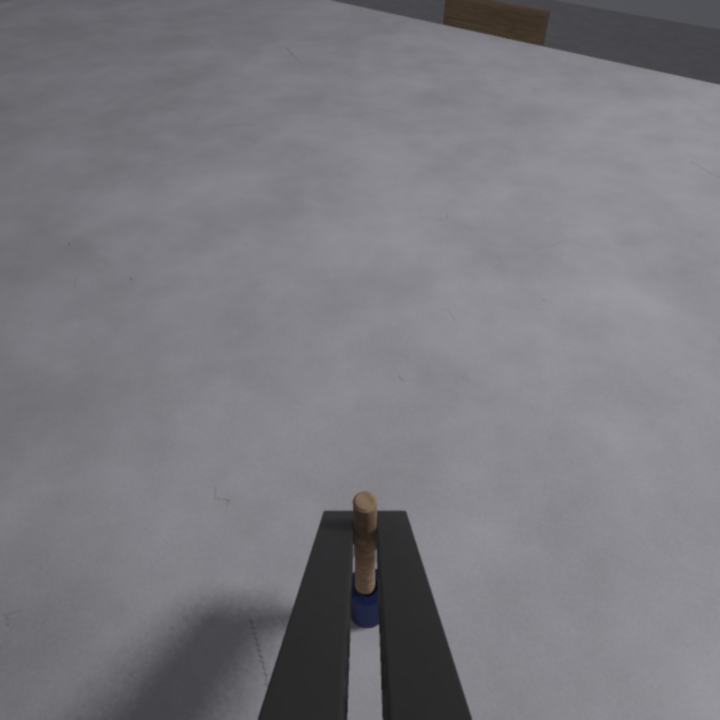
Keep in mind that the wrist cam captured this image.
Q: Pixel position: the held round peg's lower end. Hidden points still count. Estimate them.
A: [364, 585]
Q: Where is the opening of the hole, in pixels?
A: [367, 585]
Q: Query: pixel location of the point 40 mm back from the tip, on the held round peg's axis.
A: [364, 501]
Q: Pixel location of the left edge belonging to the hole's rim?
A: [356, 585]
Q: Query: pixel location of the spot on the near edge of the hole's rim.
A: [367, 596]
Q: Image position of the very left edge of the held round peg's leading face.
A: [357, 585]
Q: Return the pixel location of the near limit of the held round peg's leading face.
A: [364, 592]
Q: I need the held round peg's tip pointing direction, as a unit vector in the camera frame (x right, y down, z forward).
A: [0.00, 0.70, 0.71]
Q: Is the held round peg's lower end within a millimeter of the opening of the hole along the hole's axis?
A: Yes
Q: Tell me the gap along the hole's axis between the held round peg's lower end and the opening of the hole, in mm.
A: 0.2 mm
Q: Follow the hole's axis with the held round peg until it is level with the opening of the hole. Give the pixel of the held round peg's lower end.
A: [364, 585]
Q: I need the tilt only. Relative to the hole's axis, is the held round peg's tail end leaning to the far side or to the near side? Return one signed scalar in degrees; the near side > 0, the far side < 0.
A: 0
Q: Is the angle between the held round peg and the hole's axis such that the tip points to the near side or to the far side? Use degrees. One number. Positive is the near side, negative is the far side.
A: 0
